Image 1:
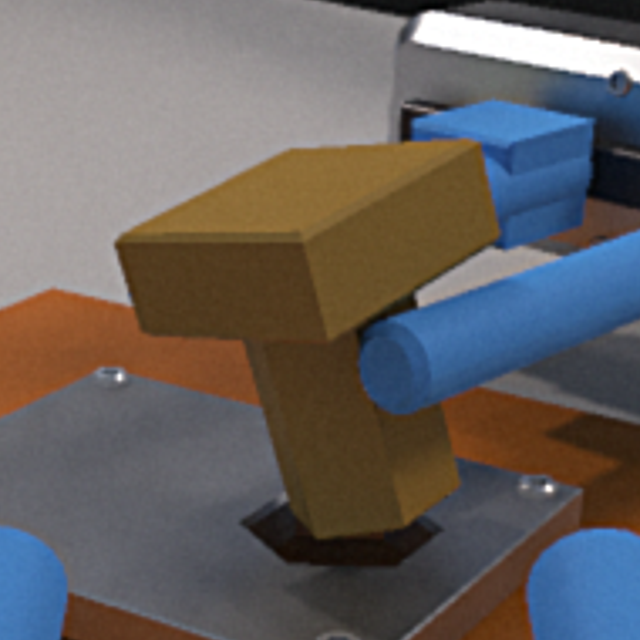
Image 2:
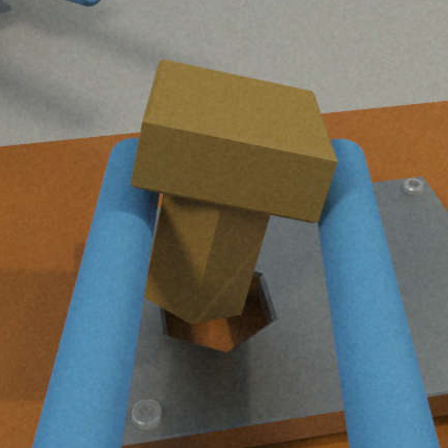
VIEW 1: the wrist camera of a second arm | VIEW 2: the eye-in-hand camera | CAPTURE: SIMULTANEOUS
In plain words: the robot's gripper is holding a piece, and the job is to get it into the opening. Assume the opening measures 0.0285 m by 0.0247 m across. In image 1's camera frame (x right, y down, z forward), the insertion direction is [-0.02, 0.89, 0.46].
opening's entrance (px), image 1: (341, 525)
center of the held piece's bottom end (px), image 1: (375, 501)
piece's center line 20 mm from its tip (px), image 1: (342, 376)
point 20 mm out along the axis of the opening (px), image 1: (346, 401)
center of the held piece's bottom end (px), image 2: (192, 291)
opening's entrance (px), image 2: (215, 302)
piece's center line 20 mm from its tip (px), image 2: (211, 218)
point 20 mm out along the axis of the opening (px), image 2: (214, 239)
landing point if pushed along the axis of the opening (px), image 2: (193, 306)
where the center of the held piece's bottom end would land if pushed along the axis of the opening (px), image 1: (373, 533)
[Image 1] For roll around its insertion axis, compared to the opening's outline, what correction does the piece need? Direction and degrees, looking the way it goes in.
Counterclockwise 11.3°
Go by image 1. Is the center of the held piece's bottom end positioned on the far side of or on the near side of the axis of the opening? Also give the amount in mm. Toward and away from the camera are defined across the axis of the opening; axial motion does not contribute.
near side, 2 mm
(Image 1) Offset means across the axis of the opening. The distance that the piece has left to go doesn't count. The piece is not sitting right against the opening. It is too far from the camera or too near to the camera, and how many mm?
Too near to the camera, by 2 mm.
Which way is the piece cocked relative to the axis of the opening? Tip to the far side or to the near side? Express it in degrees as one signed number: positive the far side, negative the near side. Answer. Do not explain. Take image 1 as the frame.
-0.7
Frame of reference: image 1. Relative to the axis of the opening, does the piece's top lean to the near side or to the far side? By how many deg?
far side, 0.7 deg
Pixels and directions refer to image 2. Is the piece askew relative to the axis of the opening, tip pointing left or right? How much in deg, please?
left, 13.5 deg
